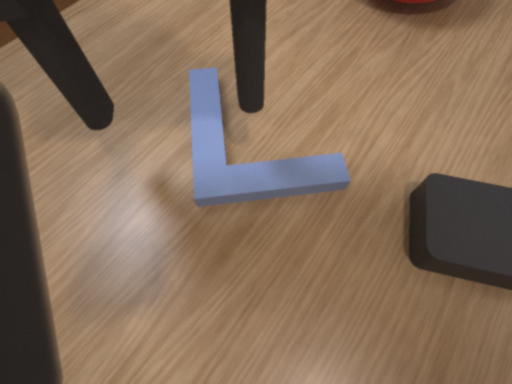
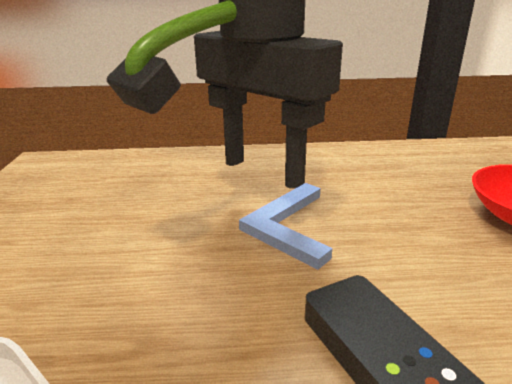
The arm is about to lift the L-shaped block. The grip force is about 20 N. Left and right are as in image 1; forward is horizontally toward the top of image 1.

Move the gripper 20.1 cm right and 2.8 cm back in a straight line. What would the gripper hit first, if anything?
Nothing
